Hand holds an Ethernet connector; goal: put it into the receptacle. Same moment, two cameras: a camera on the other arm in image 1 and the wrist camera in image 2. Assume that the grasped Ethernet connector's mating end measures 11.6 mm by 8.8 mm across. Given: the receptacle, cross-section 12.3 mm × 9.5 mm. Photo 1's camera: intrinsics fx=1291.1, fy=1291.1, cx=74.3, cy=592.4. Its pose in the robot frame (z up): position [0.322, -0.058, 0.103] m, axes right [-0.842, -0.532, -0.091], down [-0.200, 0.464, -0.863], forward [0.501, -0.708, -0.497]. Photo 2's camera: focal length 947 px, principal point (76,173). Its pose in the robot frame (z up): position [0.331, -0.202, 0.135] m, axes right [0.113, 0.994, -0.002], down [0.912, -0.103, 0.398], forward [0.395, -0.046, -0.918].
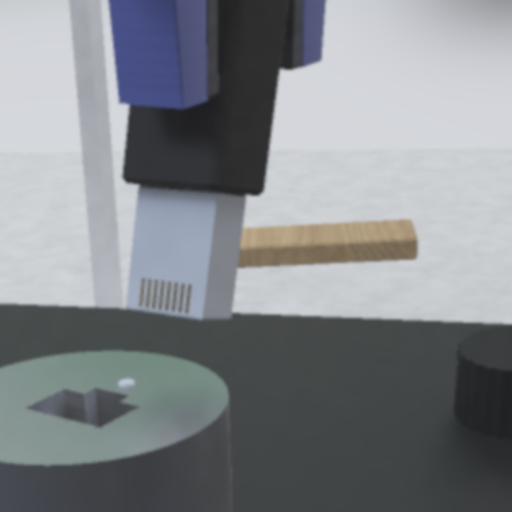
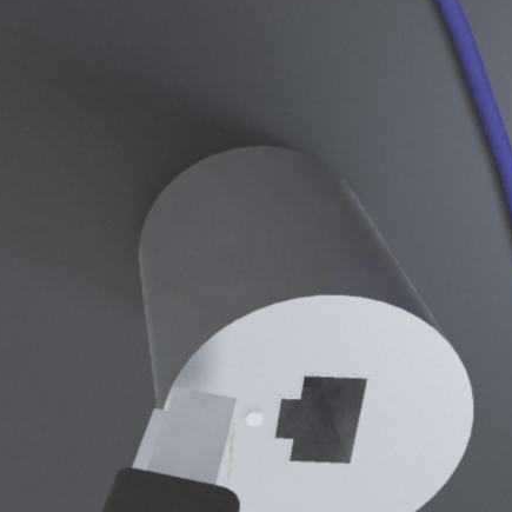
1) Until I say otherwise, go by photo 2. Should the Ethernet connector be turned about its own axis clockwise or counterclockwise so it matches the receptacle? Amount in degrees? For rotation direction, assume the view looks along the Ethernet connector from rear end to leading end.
clockwise, 3°
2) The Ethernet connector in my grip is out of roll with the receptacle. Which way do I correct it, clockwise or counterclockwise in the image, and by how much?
Clockwise, by 3°.
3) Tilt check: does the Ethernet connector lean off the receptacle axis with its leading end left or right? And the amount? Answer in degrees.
right, 16°
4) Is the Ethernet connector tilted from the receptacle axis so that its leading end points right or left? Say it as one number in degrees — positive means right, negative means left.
+16
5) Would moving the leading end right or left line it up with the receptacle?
right
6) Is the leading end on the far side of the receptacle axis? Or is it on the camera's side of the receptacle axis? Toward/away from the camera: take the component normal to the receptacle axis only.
camera's side
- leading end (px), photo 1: (178,314)
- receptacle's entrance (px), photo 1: (81,407)
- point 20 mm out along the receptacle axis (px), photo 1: (66,244)
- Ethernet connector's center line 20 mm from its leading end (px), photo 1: (197,146)
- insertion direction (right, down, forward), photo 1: [0.09, 0.86, 0.50]
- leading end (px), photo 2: (203,435)
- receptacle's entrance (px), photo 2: (327,420)
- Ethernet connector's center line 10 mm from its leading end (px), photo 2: (185,498)
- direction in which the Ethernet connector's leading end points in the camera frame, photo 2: [0.30, -0.38, 0.87]
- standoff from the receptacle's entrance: 7 mm
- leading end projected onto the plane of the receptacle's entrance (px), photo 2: (195,393)
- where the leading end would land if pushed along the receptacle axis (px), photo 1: (181,370)
